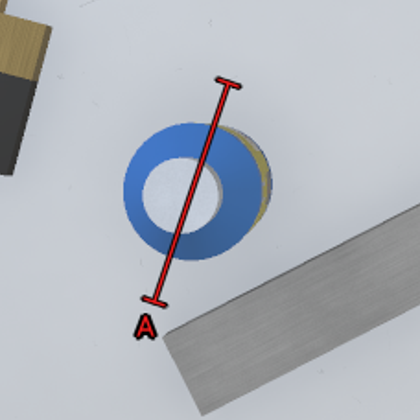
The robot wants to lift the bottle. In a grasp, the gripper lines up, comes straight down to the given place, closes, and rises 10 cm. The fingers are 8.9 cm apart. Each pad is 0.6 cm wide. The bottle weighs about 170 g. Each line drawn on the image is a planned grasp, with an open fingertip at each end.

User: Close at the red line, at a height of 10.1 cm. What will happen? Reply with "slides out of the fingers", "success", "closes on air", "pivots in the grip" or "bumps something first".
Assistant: success
